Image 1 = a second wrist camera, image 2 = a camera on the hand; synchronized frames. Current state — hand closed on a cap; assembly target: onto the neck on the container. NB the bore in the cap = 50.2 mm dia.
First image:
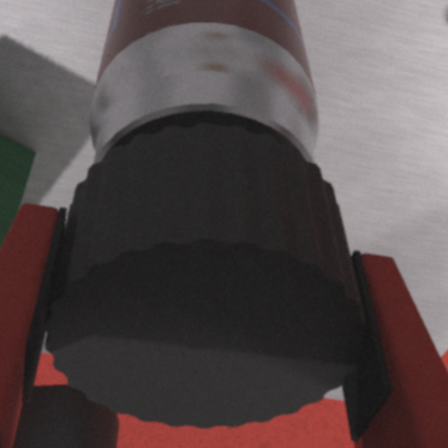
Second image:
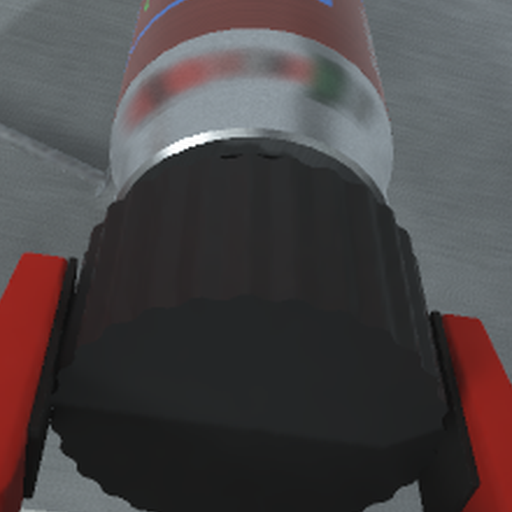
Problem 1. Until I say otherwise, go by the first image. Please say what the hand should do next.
It's lined up and straight, so guide it straight on.
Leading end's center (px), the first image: (204, 228)
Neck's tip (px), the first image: (203, 198)
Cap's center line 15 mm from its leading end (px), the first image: (204, 289)
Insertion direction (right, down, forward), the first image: [0.02, -0.61, 0.80]
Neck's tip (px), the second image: (250, 245)
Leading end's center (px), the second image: (249, 284)
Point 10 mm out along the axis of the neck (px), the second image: (249, 288)
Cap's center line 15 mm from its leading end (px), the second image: (248, 359)
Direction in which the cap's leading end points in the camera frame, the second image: [0.03, -0.60, 0.80]
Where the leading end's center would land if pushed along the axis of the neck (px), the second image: (249, 245)
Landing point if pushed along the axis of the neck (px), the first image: (204, 197)
